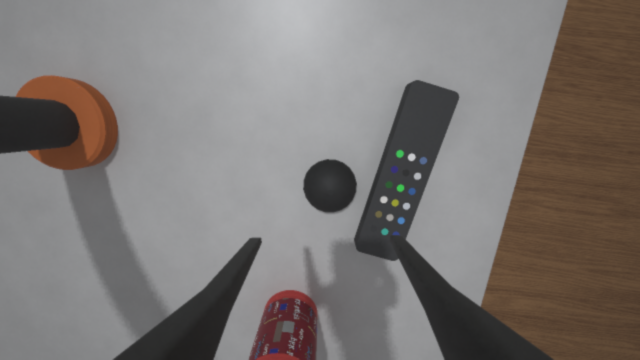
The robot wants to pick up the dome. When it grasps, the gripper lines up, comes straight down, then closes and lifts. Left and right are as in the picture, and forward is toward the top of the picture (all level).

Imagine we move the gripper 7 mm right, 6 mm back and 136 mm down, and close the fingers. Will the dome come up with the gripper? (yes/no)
no

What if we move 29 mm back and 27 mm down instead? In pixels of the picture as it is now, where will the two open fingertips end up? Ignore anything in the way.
(272, 265) and (376, 263)

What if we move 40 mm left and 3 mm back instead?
(184, 246) and (311, 244)

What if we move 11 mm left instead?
(240, 240) and (367, 238)

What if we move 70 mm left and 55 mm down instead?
(181, 207) and (273, 206)
